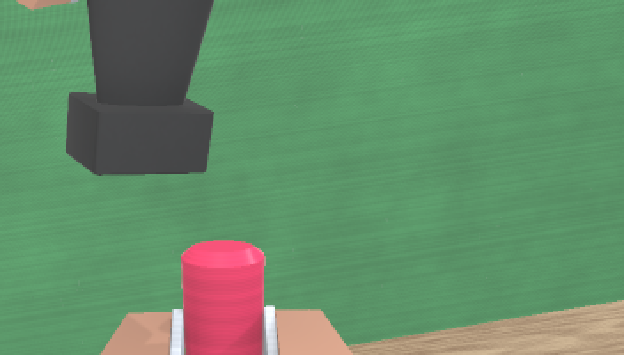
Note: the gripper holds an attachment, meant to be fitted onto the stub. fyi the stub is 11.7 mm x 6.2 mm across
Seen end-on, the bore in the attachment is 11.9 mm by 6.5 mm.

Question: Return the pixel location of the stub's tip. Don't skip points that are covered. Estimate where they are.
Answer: x=222, y=246

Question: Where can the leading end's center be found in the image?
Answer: x=135, y=163

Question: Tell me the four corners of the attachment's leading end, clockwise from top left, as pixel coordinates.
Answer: x=63, y=152, x=171, y=151, x=208, y=173, x=94, y=176

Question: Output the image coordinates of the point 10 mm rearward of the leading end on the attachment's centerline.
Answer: x=142, y=88

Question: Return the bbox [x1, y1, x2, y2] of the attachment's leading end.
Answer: [63, 151, 208, 176]

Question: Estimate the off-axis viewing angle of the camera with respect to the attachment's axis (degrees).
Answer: 76

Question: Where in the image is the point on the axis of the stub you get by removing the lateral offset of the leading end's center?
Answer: x=221, y=186

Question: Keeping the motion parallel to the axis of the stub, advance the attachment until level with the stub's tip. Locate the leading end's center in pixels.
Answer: x=139, y=221

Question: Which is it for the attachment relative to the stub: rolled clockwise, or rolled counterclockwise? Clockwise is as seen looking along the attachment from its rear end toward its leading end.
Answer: counterclockwise

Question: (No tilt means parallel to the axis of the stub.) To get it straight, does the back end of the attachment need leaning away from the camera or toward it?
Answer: Toward the camera

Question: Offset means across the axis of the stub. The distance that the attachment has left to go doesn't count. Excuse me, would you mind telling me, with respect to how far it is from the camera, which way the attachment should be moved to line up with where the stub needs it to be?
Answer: Nearer the camera

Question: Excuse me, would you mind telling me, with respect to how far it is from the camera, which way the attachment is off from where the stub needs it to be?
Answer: Too far from the camera

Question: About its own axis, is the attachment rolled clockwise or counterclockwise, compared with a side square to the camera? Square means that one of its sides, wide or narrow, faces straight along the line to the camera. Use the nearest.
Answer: counterclockwise

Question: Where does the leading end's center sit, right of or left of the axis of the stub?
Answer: left

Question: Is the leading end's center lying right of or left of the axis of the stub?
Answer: left
